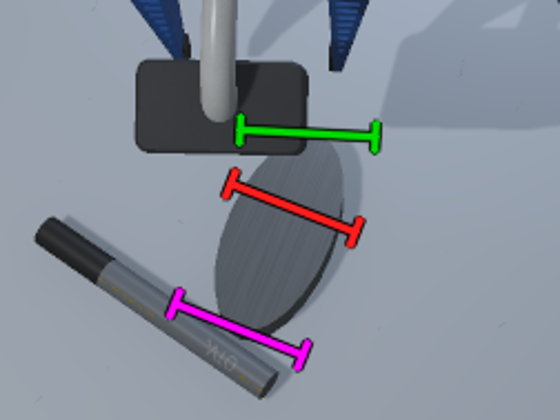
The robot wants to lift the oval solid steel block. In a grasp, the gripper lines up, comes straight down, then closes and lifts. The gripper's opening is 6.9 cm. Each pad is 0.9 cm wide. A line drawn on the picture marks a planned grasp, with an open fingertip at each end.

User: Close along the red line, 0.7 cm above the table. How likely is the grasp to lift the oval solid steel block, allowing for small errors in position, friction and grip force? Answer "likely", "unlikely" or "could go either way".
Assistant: likely
